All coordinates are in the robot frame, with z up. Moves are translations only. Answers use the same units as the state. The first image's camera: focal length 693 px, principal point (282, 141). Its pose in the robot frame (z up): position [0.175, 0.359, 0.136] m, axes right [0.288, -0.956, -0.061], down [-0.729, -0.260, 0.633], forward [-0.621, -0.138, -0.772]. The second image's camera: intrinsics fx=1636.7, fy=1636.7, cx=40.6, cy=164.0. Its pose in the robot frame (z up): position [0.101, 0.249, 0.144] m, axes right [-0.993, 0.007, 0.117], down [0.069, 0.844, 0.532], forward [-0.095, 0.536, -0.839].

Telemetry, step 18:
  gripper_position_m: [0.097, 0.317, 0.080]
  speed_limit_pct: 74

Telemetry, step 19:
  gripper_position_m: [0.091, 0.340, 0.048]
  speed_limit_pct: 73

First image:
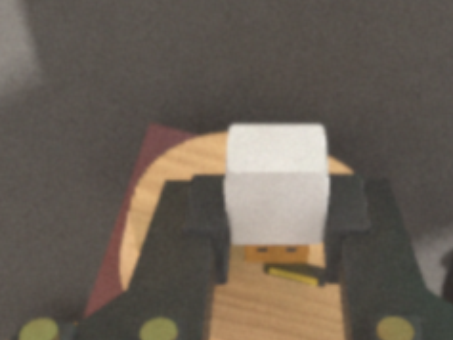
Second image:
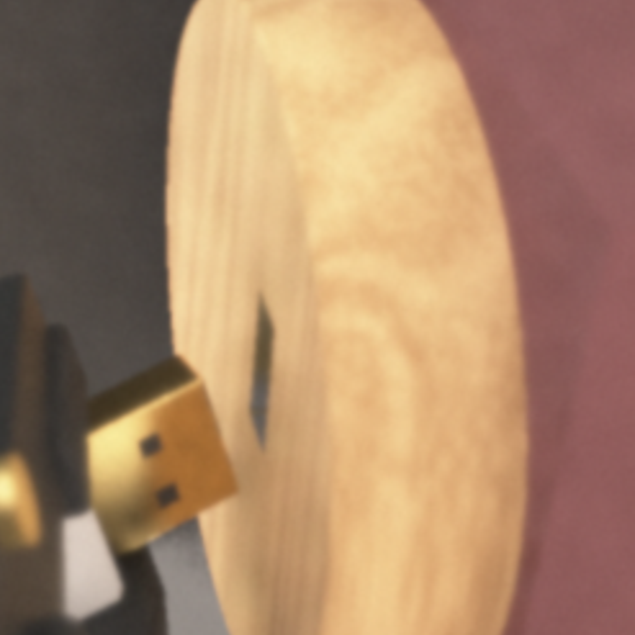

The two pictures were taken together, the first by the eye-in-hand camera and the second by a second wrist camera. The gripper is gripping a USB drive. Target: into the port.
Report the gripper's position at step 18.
[0.097, 0.317, 0.080]
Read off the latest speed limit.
73%
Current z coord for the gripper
0.048
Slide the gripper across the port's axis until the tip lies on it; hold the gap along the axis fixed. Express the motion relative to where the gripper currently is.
[0.000, -0.005, 0.000]
